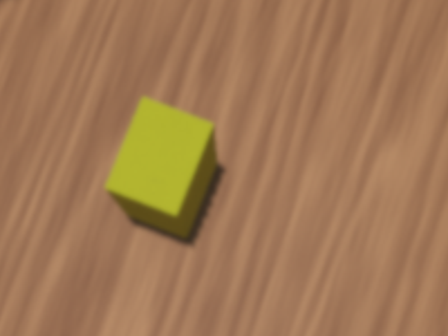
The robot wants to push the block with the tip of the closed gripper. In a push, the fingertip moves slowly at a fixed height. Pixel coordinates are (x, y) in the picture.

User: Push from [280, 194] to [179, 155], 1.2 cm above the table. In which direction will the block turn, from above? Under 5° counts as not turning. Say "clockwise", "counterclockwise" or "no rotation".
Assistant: counterclockwise
